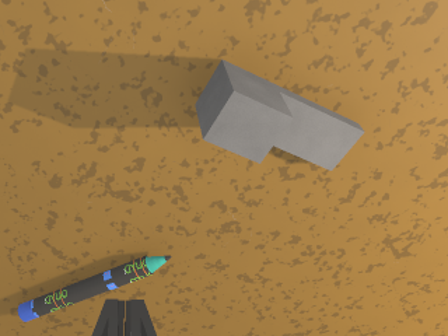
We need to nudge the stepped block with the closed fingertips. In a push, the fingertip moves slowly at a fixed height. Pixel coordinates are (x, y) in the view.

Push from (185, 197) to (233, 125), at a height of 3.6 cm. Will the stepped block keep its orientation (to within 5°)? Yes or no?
No
